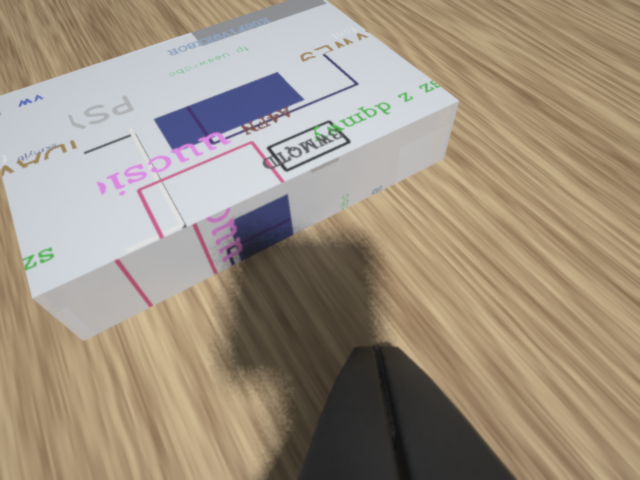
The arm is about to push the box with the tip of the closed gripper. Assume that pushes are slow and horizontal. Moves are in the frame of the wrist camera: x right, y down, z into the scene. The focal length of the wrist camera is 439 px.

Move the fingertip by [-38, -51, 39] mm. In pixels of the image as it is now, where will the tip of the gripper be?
[250, 173]

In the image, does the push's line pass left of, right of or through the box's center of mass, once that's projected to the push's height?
Through it

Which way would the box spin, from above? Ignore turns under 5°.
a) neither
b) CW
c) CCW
a

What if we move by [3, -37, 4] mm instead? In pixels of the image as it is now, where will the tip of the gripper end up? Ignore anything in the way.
[385, 206]
